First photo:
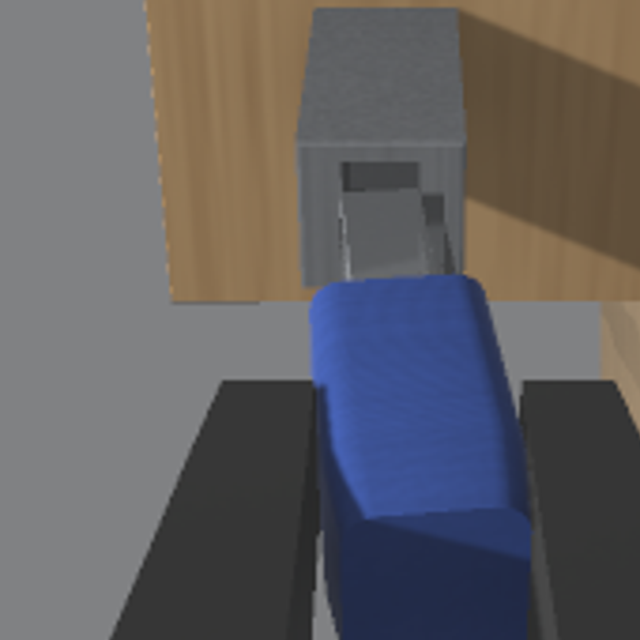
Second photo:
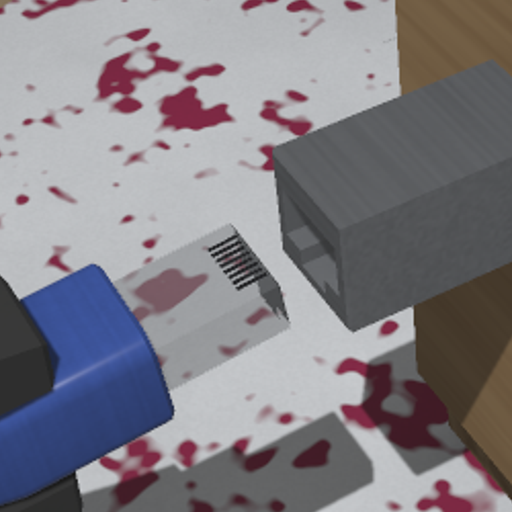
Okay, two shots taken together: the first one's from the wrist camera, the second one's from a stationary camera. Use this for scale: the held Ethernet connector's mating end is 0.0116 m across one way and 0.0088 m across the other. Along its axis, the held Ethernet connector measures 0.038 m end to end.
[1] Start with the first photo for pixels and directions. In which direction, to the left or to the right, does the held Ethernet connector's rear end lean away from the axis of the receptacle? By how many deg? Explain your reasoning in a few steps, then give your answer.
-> Leading end at x=379, y=245
30 mm back along its center line: x=420, y=499
If it were straight, that would be at x=372, y=498
The difference has a component of 48.3 px to the right
At about 14.84 px/mm, that's 48.3 / 14.84 = 3.3 mm
Its rear end leans asin(3.3 / 30) = 6° that way, so its leading end points to the left
Final answer: Right, 6°

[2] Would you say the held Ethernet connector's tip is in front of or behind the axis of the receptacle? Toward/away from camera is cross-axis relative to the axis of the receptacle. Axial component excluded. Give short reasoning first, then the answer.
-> The first photo: leading end at x=379, y=245, receptacle at x=381, y=218
The second photo: leading end at x=260, y=274, receptacle at x=309, y=240
Let g be the gap along the axis, d the offset away from the first photo's camera, and s the offset to the right in the first photo
s ≈ -0.1 mm
In the first photo it looks 2.3 mm out along the axis: 0.55 g + 0.84 d = 2.3
In the second photo it looks 6.2 mm out along the axis: 0.95 g + 0.21 d + 0.23 s = 6.2
Solving: g = 7.0 mm, d = -1.8 mm
Final answer: In front

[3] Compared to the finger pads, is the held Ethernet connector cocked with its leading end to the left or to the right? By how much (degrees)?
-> Left, 6°

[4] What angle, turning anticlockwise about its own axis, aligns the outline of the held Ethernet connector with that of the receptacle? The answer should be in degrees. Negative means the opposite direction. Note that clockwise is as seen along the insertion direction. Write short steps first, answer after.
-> Across its leading end, its midline runs from x=328, y=249 to x=430, y=242
Matched to the receptacle, that would run from x=328, y=249 to x=430, y=242
So it's rolled about 0°
Final answer: 0
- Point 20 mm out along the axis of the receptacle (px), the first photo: x=377, y=359
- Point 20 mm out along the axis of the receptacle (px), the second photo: x=144, y=311
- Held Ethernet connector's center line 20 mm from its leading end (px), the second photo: x=94, y=360
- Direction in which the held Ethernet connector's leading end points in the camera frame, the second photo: [0.87, -0.42, 0.27]
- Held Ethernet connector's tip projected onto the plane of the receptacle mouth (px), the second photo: x=317, y=249
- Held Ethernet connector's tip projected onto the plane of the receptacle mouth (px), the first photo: x=381, y=202

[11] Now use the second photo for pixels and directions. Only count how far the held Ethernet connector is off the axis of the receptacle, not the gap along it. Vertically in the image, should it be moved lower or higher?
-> Higher

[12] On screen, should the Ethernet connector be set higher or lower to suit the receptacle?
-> higher
